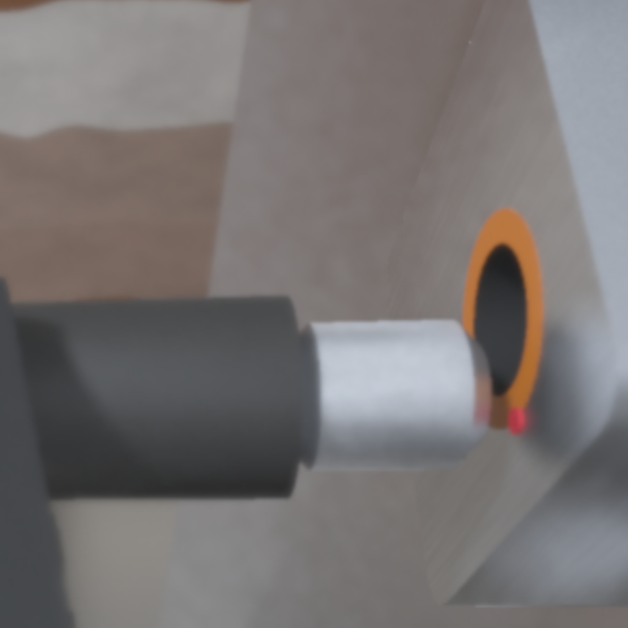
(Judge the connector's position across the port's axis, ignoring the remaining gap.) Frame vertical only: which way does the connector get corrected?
Toward the top
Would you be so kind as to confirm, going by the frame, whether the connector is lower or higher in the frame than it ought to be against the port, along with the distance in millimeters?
Lower, 5.6 mm
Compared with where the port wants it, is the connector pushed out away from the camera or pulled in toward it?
Pulled in
